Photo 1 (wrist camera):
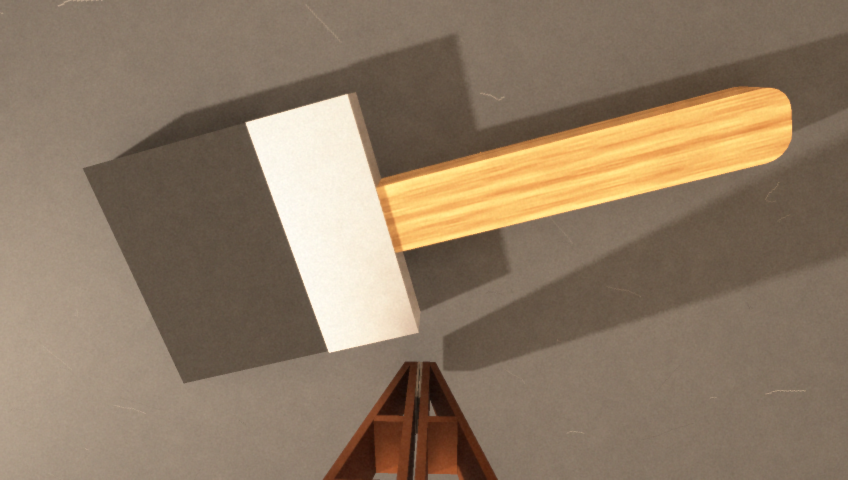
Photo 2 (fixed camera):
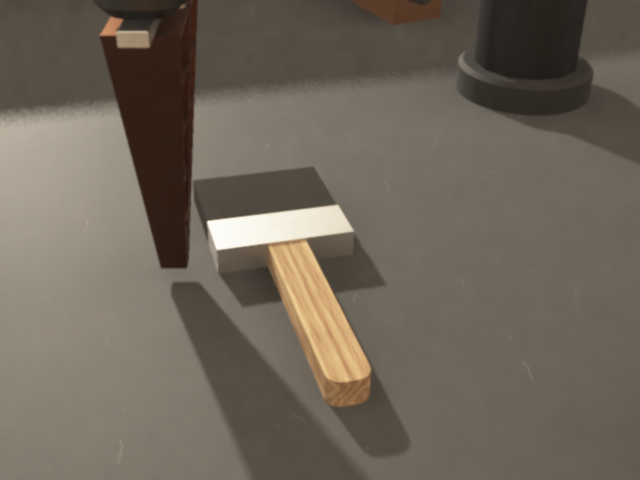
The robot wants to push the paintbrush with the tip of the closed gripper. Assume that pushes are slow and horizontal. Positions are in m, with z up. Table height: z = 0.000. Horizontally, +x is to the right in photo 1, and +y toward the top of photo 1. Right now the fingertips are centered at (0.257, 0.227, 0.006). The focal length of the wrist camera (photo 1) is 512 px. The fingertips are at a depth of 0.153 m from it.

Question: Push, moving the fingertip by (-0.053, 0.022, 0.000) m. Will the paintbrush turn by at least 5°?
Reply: Yes

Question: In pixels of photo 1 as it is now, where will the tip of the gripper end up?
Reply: (236, 310)

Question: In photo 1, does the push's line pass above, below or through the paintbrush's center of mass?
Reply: Below it
